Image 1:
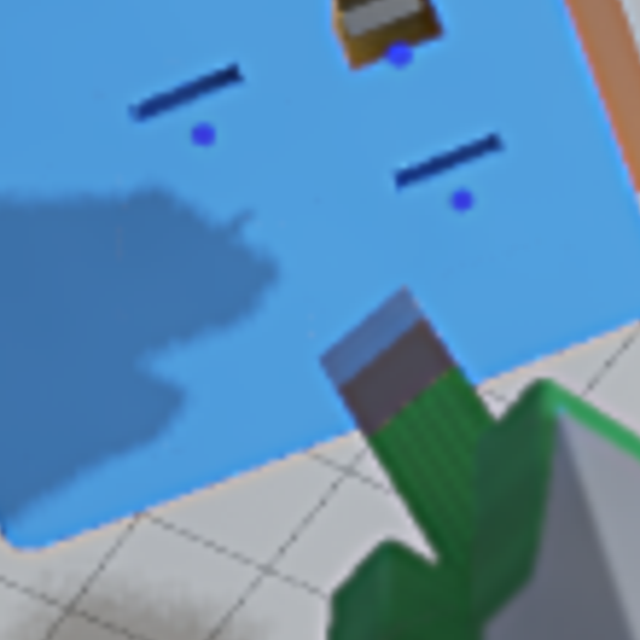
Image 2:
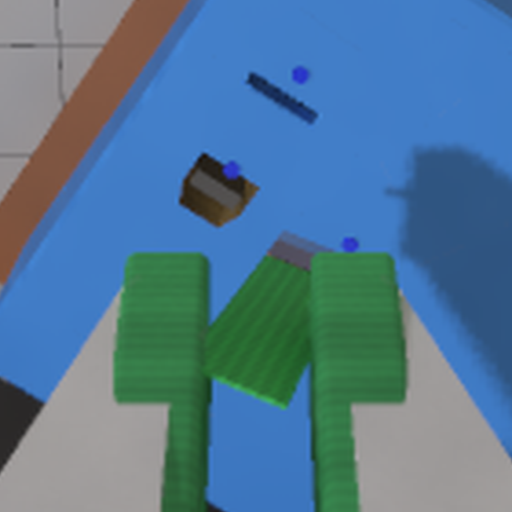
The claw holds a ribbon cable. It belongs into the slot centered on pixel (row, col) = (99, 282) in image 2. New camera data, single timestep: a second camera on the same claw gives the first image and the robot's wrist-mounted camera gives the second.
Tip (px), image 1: (362, 324)
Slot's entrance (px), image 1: (446, 162)
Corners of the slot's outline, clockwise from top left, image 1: (391, 176), (495, 134), (501, 149), (397, 190)
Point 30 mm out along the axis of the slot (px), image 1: (506, 370)
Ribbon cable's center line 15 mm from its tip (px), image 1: (440, 447)
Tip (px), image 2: (320, 248)
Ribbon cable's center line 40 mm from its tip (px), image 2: (242, 371)
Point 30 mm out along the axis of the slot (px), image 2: (262, 209)
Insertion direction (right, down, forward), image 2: [0.08, -0.33, 0.94]
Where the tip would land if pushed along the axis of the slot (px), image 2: (328, 160)
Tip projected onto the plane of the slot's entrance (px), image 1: (333, 169)
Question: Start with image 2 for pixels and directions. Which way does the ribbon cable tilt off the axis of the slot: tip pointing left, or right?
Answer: Right
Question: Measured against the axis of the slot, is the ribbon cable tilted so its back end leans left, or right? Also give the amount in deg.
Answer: Left, 8 deg
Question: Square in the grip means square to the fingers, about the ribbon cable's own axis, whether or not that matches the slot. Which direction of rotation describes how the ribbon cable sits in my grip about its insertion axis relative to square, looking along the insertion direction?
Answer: Clockwise
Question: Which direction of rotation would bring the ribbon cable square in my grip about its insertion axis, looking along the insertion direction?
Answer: Counterclockwise
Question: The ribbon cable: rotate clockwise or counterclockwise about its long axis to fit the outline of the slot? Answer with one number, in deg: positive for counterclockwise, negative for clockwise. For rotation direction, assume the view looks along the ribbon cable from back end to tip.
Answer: -15
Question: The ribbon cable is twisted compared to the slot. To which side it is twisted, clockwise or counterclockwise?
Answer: Counterclockwise
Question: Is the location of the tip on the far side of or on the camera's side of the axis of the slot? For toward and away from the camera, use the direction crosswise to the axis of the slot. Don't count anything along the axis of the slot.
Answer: Far side
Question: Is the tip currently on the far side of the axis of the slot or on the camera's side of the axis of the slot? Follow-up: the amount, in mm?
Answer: Far side, 7.0 mm
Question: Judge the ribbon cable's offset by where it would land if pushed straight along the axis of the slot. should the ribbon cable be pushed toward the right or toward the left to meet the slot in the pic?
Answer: toward the left
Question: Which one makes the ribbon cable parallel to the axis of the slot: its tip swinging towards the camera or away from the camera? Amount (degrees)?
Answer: Towards, 12 deg
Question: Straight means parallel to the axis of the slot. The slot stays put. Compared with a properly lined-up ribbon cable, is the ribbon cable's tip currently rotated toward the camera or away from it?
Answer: The tip is rotated 12° away from the camera.
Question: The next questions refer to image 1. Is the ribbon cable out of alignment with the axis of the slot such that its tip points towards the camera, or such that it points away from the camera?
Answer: Towards
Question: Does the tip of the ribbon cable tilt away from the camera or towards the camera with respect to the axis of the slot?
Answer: Towards
